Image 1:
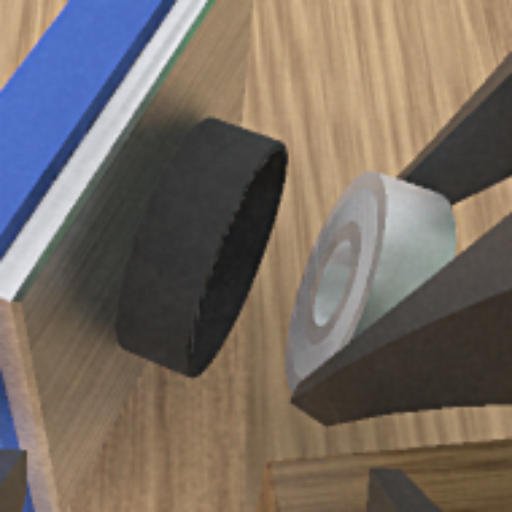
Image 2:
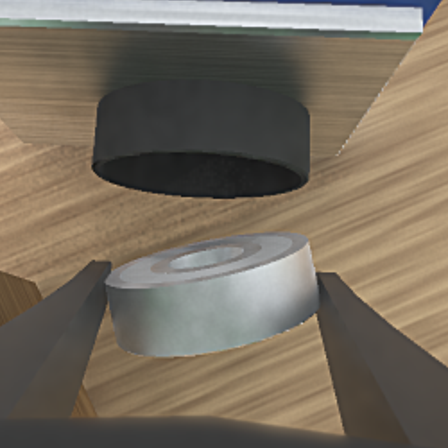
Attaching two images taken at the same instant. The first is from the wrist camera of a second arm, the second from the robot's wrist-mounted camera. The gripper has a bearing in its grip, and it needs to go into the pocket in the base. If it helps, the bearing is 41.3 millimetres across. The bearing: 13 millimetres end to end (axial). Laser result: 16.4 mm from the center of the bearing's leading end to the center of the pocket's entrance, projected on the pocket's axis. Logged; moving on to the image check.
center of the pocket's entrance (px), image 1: [240, 261]
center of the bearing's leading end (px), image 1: [332, 282]
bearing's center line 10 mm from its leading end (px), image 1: [385, 300]
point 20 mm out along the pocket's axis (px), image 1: [347, 302]
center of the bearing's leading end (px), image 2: [205, 257]
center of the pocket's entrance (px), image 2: [199, 178]
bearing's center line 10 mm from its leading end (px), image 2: [215, 306]
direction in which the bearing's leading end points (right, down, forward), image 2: [-0.20, -0.98, 0.00]
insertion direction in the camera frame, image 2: [0.06, -0.96, 0.28]
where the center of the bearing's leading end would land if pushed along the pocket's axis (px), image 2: [209, 177]
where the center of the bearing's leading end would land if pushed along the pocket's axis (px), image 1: [245, 249]

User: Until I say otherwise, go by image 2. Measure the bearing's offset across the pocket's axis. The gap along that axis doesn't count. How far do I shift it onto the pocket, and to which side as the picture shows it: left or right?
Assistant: 2.0 mm to the left

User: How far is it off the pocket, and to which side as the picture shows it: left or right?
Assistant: 2.0 mm to the right

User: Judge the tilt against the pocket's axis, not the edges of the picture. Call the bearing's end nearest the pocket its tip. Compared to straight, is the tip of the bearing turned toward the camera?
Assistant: Yes

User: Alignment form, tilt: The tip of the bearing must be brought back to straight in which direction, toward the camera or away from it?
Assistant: The tip must be brought back 17° away from the camera.

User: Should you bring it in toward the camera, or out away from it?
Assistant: Out away from it

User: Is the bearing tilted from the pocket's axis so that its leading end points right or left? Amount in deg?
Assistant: left, 14°
